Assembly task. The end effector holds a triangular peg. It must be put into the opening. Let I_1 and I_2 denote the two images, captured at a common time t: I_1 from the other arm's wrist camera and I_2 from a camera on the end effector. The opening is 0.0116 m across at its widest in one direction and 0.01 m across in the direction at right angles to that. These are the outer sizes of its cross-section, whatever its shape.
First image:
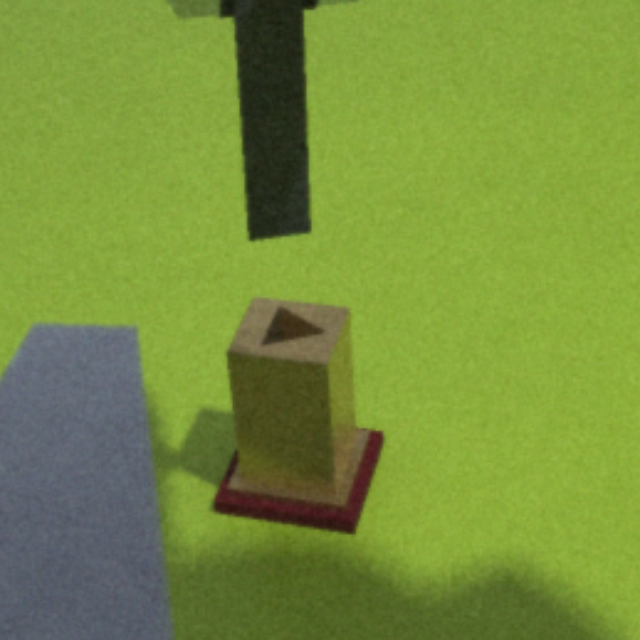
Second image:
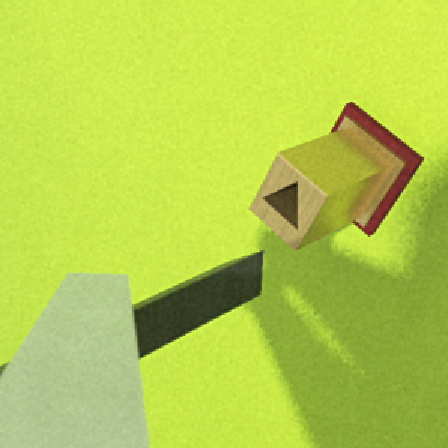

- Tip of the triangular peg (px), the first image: [276, 227]
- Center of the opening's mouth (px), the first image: [288, 327]
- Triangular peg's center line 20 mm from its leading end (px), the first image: [270, 109]
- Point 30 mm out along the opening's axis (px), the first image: [276, 175]
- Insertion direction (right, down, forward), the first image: [0.07, 0.83, 0.56]
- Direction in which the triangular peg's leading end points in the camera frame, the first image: [0.04, 0.83, 0.56]
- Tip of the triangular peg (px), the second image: [250, 268]
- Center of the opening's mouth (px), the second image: [285, 203]
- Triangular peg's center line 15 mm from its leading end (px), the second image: [200, 293]
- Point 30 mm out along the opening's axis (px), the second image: [197, 241]
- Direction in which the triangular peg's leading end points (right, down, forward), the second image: [0.64, -0.26, 0.72]
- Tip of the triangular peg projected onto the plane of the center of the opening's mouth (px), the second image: [332, 226]
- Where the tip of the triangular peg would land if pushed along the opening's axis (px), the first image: [289, 376]

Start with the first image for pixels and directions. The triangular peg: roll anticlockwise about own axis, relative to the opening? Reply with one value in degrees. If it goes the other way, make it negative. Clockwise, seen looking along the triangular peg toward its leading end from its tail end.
-3.5

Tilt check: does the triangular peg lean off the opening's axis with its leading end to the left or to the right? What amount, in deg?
1.6° left

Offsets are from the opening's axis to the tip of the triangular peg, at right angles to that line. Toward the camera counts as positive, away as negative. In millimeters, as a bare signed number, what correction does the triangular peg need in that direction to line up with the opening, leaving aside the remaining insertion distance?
-13

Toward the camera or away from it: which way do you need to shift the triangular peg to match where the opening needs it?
Away

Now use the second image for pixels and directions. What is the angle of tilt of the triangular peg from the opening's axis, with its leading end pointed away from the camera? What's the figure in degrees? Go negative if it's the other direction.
+1.5
